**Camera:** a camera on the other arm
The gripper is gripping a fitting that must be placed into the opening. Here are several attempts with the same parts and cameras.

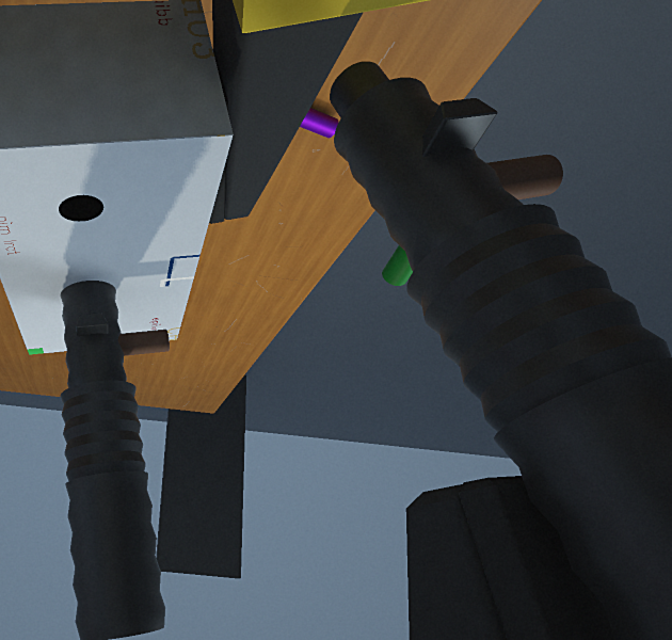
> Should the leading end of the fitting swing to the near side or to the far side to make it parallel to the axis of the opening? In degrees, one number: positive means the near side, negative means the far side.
7

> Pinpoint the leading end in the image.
(354, 84)

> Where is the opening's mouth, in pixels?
(81, 208)

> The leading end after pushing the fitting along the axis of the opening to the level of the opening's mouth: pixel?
(350, 73)

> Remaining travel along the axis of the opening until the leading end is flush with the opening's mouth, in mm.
1.3 mm

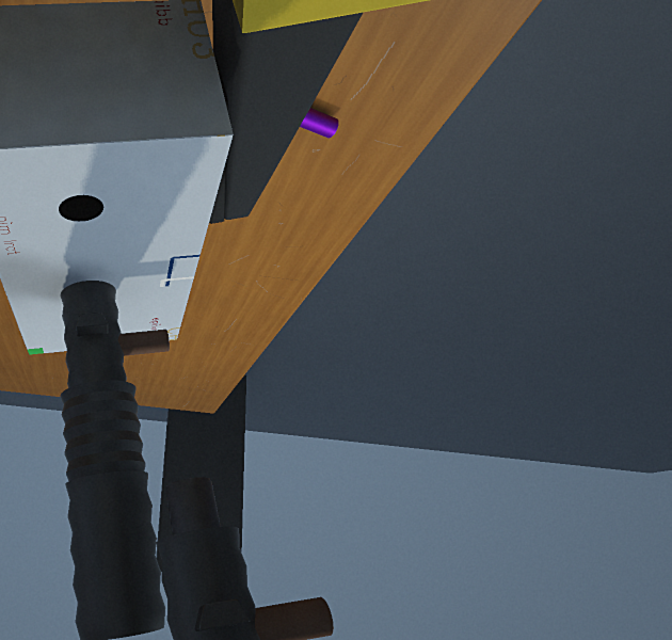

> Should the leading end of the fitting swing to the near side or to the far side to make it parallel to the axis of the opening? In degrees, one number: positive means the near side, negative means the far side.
6

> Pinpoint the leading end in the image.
(188, 483)

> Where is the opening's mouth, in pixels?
(81, 208)

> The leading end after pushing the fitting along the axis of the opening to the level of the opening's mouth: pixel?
(148, 227)

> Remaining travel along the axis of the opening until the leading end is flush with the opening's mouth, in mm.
29.9 mm

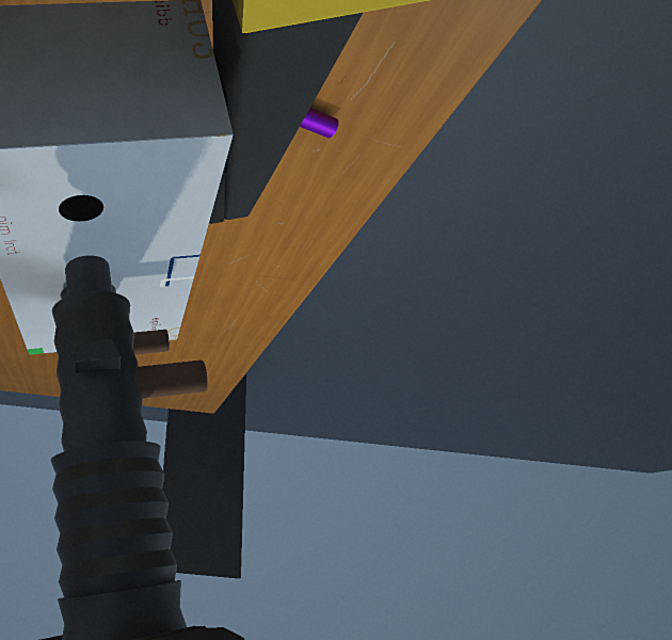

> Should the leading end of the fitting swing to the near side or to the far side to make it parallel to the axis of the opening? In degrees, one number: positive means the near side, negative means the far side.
0

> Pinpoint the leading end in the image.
(87, 266)

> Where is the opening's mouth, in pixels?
(81, 208)

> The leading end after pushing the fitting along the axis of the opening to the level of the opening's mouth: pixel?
(81, 208)

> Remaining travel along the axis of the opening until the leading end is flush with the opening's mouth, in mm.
7.3 mm

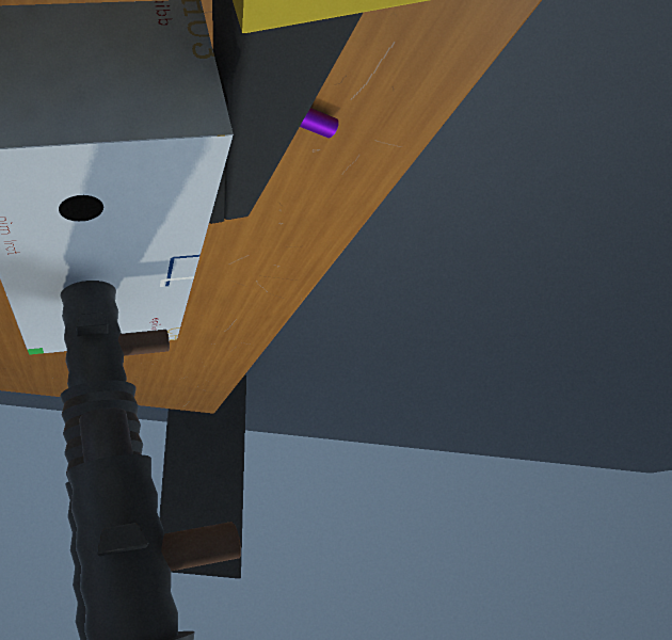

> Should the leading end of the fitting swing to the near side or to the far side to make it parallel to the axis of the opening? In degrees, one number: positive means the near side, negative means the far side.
2

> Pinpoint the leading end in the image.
(102, 414)

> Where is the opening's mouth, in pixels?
(81, 208)

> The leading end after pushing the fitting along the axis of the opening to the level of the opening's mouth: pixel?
(82, 217)

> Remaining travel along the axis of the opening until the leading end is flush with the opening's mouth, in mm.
22.8 mm

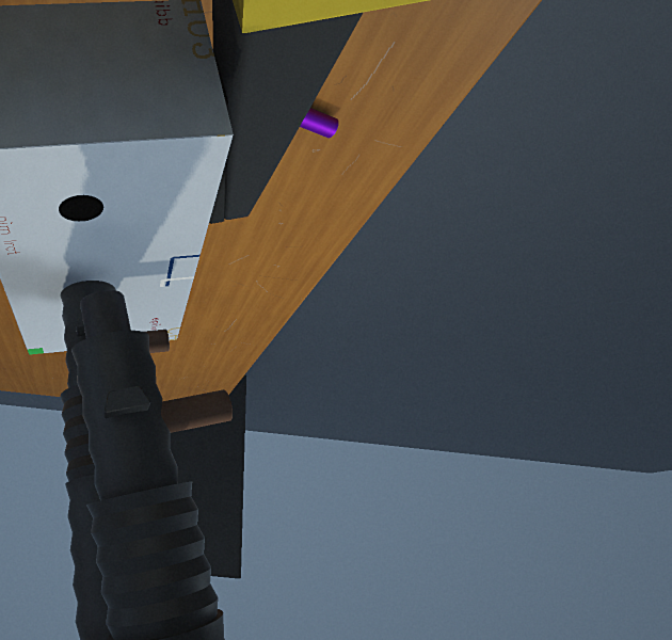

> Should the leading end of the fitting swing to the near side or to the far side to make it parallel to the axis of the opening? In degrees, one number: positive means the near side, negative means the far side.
-5

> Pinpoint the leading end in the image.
(101, 298)

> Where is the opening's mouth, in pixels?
(81, 208)

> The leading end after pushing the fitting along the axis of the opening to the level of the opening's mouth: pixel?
(92, 211)

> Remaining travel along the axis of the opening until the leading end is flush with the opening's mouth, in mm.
10.9 mm

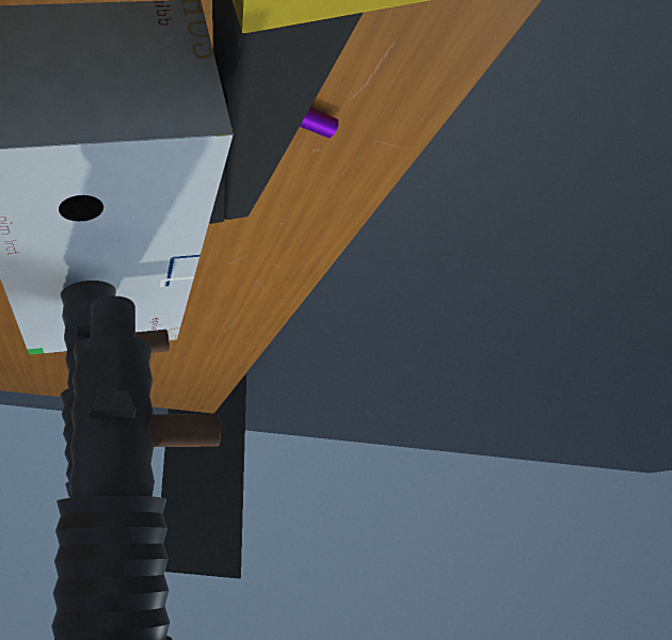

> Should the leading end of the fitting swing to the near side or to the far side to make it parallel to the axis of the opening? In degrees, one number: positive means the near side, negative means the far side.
-1

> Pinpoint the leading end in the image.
(113, 304)

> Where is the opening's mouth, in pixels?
(81, 208)

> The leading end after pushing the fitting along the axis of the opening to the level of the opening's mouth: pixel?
(102, 214)

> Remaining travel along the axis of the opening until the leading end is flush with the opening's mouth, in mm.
11.3 mm
